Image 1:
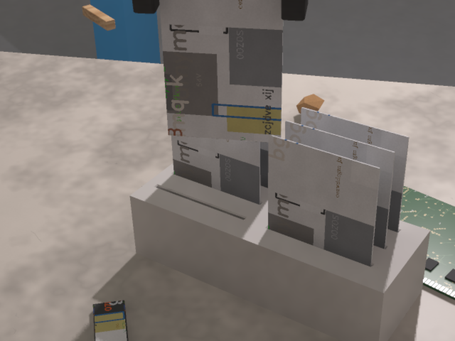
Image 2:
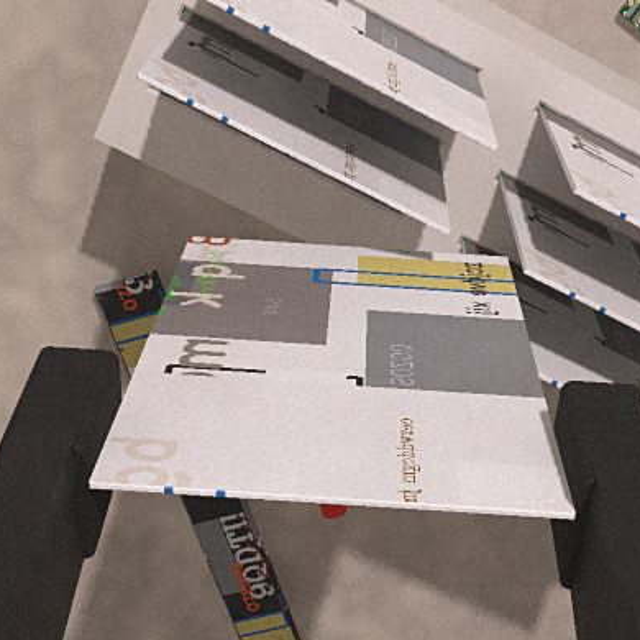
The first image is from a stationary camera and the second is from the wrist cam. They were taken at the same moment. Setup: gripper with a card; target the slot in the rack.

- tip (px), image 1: (224, 139)
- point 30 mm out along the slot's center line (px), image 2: (267, 197)
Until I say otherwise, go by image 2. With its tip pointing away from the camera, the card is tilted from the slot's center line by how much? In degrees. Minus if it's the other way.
1
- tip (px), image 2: (348, 248)
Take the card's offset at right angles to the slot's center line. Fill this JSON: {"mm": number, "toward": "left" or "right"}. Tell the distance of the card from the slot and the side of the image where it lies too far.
{"mm": 15.3, "toward": "right"}
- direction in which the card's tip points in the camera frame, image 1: [0.02, 0.85, 0.52]
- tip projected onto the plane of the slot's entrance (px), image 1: (226, 209)
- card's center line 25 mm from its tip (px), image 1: (222, 91)
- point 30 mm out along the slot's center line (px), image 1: (196, 150)
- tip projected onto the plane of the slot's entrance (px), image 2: (353, 178)
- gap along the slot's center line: 40.6 mm
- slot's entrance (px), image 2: (279, 149)
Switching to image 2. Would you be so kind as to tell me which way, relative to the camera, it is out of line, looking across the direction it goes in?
Away from the camera
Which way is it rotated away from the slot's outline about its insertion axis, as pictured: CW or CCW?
CCW
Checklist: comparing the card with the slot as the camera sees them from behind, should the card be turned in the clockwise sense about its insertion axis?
Yes
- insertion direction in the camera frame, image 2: [0.03, -0.49, 0.87]
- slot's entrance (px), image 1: (199, 201)
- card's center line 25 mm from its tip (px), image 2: (345, 301)
